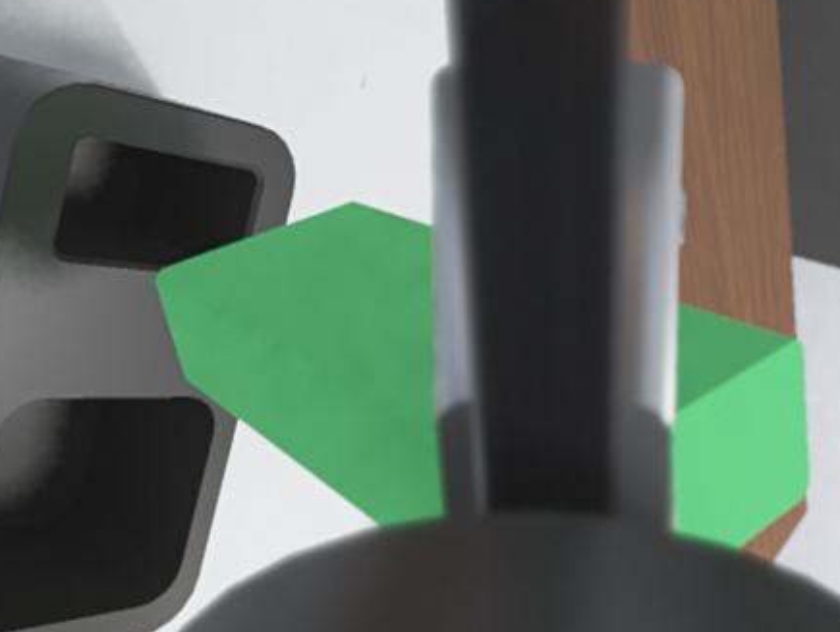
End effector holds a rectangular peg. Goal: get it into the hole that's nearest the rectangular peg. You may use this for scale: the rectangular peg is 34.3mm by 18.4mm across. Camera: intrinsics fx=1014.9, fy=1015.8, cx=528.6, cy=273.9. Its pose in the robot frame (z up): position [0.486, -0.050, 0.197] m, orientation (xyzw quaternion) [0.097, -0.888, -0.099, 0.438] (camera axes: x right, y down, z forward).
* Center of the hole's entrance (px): (166, 211)
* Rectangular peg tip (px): (276, 288)
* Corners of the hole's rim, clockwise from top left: (81, 135), (262, 172), (238, 274), (54, 255)
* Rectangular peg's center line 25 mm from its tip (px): (358, 329)
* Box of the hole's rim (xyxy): [54, 135, 262, 274]
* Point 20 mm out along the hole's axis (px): (233, 238)
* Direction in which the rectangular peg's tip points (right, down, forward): [-0.63, -0.21, 0.75]
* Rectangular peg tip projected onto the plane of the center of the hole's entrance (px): (160, 237)

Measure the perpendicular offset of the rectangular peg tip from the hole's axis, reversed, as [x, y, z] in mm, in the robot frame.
[0.1, -4.7, 0.0]

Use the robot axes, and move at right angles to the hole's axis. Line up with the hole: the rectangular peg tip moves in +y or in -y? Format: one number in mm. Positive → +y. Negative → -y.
-4.7

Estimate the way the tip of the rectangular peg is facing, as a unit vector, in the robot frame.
[-0.20, 0.03, -0.98]

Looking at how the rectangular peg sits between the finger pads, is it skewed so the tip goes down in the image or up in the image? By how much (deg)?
9° down

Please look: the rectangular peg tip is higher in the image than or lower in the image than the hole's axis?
Lower

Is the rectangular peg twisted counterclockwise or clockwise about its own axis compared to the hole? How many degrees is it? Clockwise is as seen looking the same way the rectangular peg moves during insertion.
29° counterclockwise

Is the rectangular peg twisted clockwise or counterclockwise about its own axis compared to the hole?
Counterclockwise

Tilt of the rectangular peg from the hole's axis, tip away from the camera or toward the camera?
Away

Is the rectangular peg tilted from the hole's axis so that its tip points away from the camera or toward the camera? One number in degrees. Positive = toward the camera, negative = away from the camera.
-12
